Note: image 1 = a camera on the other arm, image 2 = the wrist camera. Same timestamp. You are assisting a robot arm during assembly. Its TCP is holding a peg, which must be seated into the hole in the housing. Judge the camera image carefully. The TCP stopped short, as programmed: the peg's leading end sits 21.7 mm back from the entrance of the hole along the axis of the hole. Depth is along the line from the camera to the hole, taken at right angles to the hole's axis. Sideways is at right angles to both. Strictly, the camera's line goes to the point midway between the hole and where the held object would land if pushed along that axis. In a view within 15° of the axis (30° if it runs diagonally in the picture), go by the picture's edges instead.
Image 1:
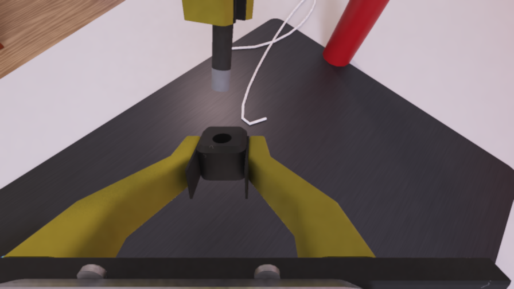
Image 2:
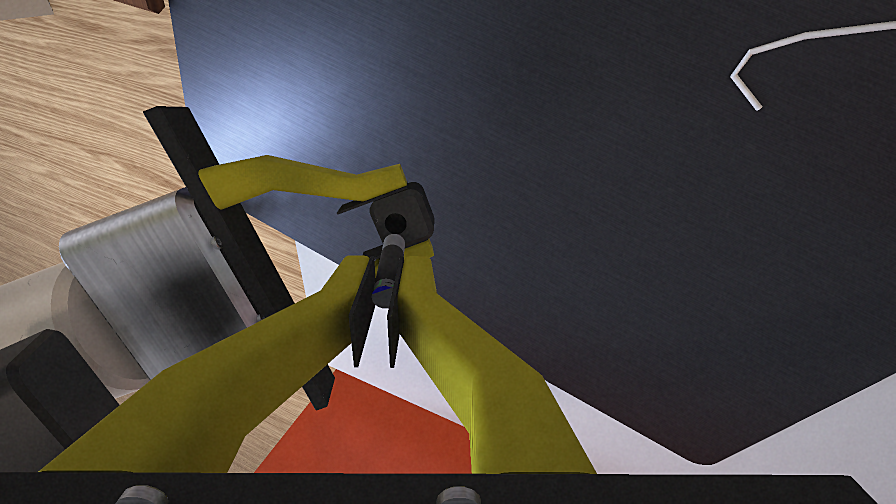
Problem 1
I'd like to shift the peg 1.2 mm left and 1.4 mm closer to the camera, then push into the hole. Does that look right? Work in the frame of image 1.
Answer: No. Swing the peg's rear end 7 degrees left, pivoting on its tip. Then make that move, and push it straight in.
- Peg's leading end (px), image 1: (220, 88)
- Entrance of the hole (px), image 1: (222, 138)
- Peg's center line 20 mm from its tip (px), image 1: (222, 32)
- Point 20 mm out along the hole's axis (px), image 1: (217, 93)
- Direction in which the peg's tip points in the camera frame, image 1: [-0.12, 0.83, 0.55]
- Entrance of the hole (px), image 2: (395, 223)
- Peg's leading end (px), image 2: (394, 243)
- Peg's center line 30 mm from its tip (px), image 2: (386, 293)
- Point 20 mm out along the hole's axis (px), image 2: (389, 240)
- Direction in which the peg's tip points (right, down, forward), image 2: [-0.04, -0.45, 0.89]
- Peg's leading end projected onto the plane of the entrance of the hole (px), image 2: (400, 224)
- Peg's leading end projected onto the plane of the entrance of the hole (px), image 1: (224, 136)
